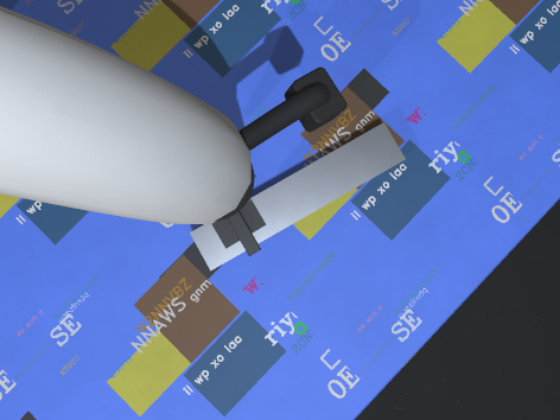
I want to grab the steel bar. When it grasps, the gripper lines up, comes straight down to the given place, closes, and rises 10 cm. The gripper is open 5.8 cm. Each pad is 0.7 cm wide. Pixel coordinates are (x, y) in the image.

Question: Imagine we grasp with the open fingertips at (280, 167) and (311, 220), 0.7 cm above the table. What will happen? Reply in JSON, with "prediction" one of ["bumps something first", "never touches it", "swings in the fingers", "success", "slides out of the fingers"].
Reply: {"prediction": "success"}
